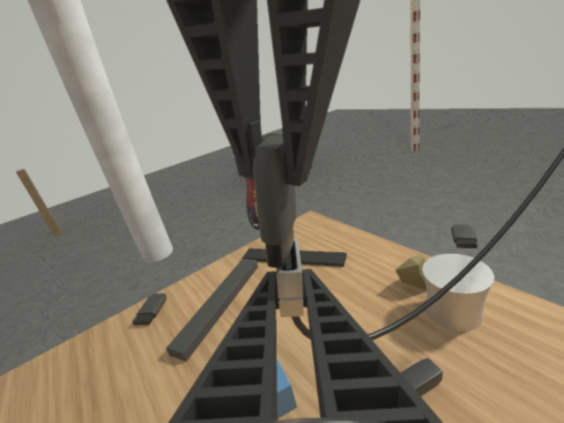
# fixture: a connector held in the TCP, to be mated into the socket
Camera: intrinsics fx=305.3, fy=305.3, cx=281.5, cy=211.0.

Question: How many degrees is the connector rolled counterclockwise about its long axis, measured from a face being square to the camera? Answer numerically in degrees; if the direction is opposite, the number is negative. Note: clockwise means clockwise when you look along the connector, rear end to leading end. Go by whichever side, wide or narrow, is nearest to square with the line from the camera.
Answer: -17.0
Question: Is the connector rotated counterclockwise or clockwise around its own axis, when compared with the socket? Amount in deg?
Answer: Clockwise, 15.6°
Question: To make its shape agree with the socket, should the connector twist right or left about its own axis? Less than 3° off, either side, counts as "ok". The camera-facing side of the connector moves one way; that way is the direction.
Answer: Right
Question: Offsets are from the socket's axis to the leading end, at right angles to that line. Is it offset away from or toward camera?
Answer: Toward
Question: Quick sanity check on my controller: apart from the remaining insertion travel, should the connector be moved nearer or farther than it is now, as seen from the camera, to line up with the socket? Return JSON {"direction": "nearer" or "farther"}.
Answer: {"direction": "farther"}
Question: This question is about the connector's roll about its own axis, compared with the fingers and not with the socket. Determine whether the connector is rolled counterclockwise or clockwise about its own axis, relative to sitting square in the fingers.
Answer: Counterclockwise
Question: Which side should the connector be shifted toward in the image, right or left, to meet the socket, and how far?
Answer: Right, 2.5 mm
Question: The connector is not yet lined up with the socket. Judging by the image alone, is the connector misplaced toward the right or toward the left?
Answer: Toward the left
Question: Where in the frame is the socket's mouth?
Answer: [287, 254]
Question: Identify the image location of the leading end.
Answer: [281, 252]
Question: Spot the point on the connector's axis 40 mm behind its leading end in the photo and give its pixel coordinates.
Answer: [274, 155]
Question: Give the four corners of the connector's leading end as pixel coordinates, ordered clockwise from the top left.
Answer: [280, 237], [294, 238], [282, 269], [266, 267]
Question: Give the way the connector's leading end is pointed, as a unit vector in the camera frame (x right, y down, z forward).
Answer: [0.06, 0.89, 0.46]
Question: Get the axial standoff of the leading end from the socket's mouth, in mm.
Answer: 2.5 mm
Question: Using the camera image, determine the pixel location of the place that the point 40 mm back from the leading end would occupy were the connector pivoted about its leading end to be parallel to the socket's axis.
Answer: [274, 155]
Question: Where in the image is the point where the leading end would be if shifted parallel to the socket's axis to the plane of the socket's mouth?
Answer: [281, 257]
